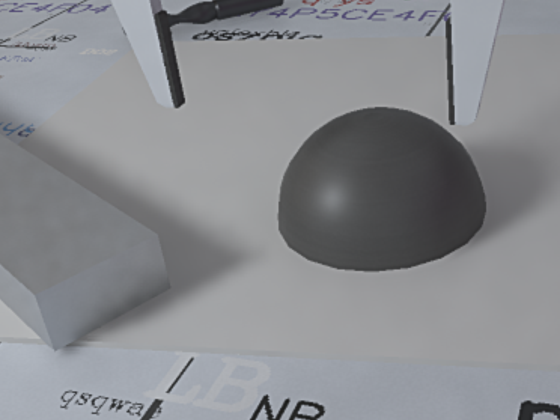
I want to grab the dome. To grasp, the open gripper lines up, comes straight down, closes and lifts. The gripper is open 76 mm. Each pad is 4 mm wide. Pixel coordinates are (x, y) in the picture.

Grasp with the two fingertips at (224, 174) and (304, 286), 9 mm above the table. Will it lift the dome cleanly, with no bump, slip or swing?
No.
